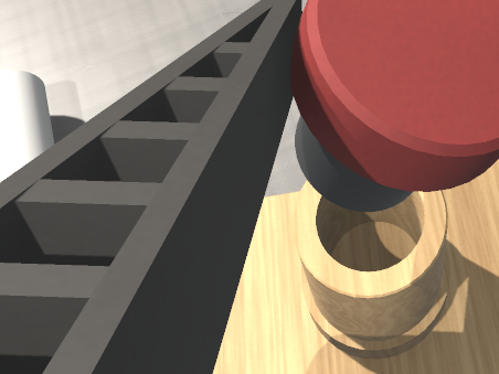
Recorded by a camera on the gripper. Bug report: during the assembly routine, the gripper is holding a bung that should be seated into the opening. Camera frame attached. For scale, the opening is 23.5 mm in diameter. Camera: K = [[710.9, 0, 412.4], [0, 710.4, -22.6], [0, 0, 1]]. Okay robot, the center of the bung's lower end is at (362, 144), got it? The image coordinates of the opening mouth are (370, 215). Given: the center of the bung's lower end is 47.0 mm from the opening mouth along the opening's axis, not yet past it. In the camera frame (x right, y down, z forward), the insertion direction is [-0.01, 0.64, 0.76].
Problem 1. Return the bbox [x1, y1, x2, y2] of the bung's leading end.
[294, 84, 426, 211]
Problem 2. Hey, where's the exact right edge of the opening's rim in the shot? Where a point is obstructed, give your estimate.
(424, 208)
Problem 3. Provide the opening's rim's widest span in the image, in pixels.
110 px
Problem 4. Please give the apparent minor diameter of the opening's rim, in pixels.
105 px
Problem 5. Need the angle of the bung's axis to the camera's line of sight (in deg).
29 degrees
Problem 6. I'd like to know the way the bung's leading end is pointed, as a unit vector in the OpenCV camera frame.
[-0.32, 0.59, 0.74]
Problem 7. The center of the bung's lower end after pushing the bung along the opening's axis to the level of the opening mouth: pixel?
(373, 248)
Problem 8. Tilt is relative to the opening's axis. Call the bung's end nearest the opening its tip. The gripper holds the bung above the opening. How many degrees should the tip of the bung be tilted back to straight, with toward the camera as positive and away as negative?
+4°
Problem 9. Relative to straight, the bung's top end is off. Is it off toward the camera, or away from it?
toward
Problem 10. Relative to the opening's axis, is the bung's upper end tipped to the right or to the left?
right
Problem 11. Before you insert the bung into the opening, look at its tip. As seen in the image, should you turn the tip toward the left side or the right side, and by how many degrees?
The right side, 18 degrees
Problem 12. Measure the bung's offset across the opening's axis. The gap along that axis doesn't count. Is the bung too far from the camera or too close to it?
Too close to the camera, by 7 mm.
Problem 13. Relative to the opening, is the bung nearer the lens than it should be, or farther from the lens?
Nearer
